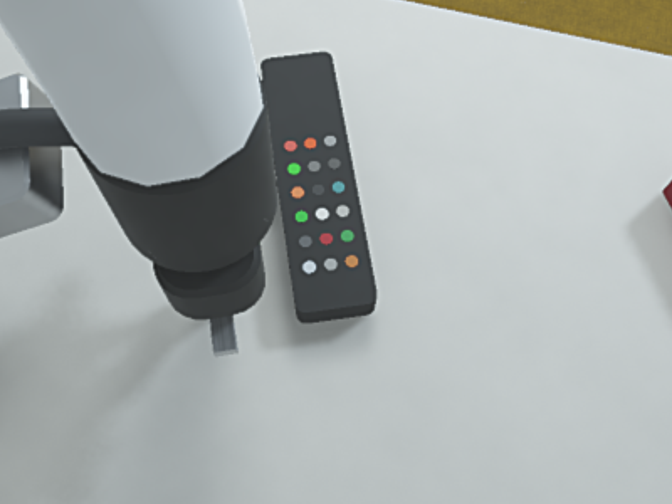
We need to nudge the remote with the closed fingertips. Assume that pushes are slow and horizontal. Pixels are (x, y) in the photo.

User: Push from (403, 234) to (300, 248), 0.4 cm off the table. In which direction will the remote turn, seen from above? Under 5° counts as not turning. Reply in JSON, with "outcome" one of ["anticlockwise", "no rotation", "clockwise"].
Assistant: {"outcome": "clockwise"}
